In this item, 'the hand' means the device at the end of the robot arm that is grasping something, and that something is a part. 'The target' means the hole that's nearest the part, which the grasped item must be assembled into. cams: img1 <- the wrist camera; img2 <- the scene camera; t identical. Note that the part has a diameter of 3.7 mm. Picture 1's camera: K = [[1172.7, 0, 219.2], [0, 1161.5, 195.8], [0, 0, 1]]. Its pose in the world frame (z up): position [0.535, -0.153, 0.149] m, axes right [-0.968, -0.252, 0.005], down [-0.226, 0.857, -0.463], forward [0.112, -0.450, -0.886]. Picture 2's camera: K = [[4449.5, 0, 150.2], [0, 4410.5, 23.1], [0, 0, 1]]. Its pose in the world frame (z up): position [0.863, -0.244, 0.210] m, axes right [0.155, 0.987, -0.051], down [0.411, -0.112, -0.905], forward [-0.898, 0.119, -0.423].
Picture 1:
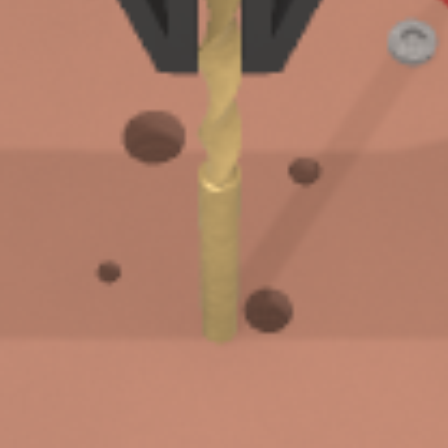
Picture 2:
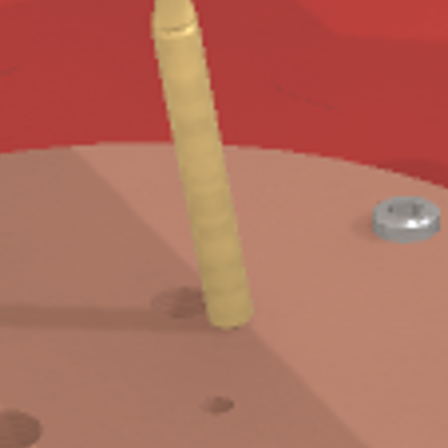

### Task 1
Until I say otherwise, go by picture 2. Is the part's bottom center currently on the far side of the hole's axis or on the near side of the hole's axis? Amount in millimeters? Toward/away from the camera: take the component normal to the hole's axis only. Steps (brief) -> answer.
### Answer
Picture 2: bottom at x=231, y=319, hole at x=181, y=302
Picture 1: bottom at x=219, y=329, hole at x=268, y=310
Let g be the gap along the axis, d the offset away from picture 2's camera, and s the offset to the right in picture 2
s ≈ 4.1 mm
In picture 2 it looks -1.6 mm out along the axis: 0.88 g + 0.48 d = -1.6
In picture 1 it looks -4.9 mm across the axis (right is positive): 0.96 d - 0.27 s = -4.9
Solving: g = 0.3 mm, d = -4.0 mm
Answer: Near side, 4.0 mm

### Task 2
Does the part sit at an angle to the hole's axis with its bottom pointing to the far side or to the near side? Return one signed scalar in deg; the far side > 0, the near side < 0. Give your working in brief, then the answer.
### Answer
Bottom at x=231, y=319
20 mm back along its center line: x=191, y=111
If it were straight, that would be at x=220, y=102
The difference has a component of 6.0 px to the near side
At about 5.45 px/mm, that's 6.0 / 5.45 = 1.1 mm
Its top leans asin(1.1 / 20) = 3° that way, so its bottom points to the far side
Answer: 3

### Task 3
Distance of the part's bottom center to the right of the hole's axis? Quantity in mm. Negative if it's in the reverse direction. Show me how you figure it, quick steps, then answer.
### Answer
Bottom at x=231, y=319, hole at x=181, y=302
Gap along the axis ≈ 0.3 mm
Pushed straight in, it lands at x=231, y=322
Its miss has a component of 49.5 px right
Scale that way ≈ 12.11 px/mm
Offset = 49.5 / 12.11 = 4.1 mm
Answer: 4.1

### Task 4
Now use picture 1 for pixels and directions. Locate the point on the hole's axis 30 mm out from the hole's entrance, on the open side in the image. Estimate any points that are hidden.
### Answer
x=283, y=176

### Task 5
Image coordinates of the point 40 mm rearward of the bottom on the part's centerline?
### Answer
x=219, y=81

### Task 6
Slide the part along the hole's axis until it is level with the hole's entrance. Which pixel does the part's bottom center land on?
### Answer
x=219, y=330

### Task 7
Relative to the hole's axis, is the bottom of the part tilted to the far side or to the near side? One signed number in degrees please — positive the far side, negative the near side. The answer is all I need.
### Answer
-7

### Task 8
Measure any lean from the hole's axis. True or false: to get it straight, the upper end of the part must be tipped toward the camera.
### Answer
True

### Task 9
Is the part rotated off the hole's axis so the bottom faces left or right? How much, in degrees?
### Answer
Right, 1°

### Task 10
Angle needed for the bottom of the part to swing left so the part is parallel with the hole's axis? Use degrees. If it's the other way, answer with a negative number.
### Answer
1

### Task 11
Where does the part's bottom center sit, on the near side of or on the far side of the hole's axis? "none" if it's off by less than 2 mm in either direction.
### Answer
Near side

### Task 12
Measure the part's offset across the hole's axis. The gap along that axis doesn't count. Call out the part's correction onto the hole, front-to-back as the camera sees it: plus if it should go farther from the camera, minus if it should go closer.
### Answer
+2.6 mm
